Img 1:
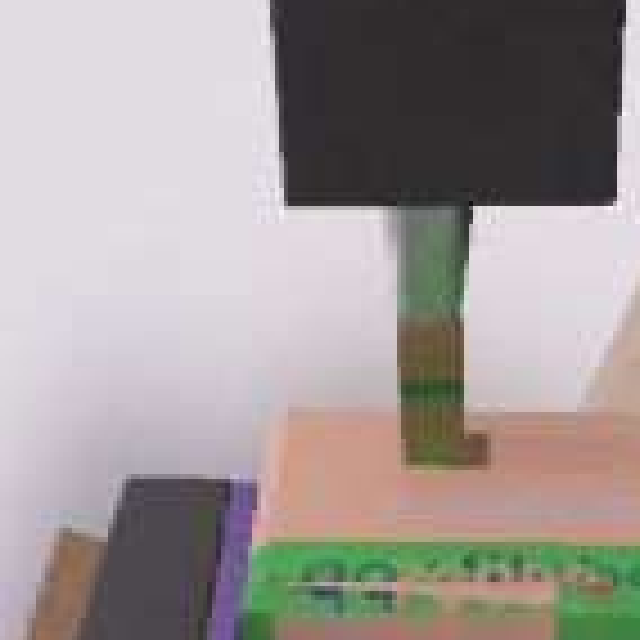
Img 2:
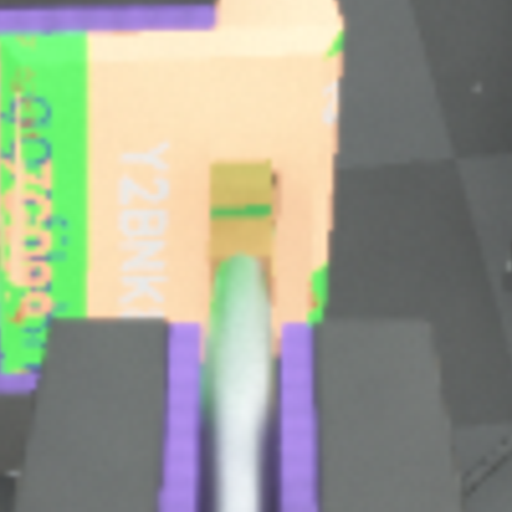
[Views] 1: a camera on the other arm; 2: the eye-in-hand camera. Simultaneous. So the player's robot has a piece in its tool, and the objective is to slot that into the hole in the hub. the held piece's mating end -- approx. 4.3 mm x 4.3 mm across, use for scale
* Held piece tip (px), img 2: (242, 185)
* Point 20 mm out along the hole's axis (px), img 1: (457, 192)
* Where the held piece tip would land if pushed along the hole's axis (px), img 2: (241, 181)
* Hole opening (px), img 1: (455, 448)

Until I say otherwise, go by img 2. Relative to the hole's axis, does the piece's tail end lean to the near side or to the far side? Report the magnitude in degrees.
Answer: 3 deg to the near side

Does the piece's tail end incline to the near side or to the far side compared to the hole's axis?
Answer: Near side
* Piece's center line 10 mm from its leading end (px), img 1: (429, 333)
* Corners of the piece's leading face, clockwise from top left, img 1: (398, 428), (459, 424), (464, 463), (403, 467)
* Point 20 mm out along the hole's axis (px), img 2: (288, 366)

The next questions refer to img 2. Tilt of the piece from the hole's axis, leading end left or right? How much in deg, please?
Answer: 8 deg right

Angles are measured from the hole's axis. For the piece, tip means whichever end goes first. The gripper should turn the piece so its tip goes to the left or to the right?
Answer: So the tip goes to the left.
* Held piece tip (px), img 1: (431, 445)

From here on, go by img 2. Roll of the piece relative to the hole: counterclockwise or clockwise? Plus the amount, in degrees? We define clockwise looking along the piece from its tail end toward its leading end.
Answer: 6 deg counterclockwise

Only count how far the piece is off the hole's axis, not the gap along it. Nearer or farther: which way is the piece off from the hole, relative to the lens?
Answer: Nearer

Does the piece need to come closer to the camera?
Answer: No.
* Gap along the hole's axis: 0.4 mm
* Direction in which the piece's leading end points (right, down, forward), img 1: [-0.02, 0.76, 0.65]
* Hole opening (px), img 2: (246, 200)
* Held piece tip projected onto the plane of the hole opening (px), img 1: (431, 451)
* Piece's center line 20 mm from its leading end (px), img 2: (240, 347)
